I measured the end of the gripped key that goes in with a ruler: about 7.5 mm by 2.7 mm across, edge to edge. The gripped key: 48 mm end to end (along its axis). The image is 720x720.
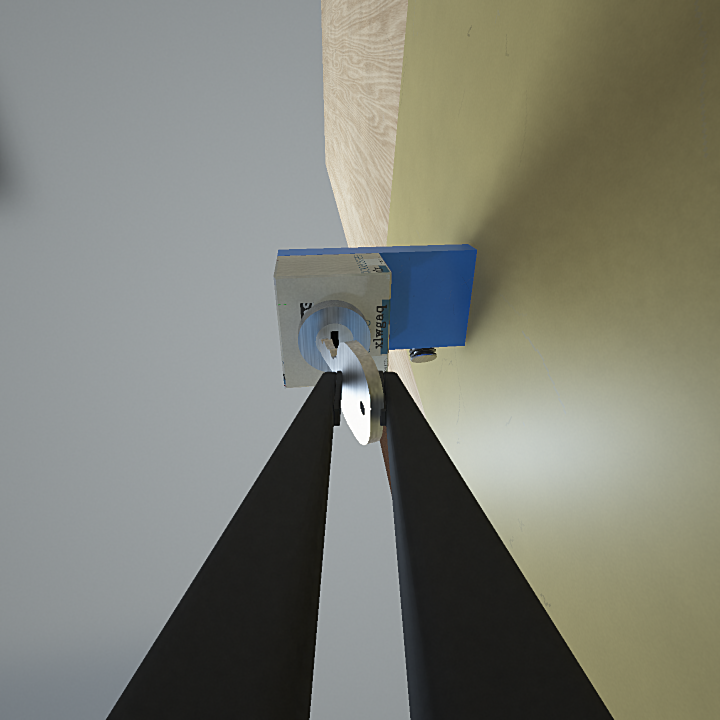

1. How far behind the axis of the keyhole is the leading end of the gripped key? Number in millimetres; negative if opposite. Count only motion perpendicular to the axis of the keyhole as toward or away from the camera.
-2.4
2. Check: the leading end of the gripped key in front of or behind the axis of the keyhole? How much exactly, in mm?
2.4 mm in front
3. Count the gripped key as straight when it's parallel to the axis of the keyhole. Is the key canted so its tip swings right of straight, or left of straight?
Left
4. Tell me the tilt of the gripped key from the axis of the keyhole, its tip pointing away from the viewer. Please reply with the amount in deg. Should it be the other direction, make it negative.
-2
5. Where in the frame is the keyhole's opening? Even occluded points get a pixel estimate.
(334, 341)
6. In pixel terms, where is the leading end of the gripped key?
(322, 341)
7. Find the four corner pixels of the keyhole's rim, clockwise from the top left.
(330, 331), (338, 330), (339, 350), (331, 350)
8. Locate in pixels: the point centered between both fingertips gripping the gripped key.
(360, 377)
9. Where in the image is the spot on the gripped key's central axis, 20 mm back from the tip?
(341, 367)
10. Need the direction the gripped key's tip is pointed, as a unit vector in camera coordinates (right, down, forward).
[-0.36, -0.44, 0.82]
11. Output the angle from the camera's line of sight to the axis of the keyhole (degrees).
26
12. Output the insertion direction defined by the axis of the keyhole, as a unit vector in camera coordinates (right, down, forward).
[-0.13, -0.46, 0.88]
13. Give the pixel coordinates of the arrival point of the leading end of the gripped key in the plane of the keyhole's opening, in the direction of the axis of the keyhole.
(321, 336)
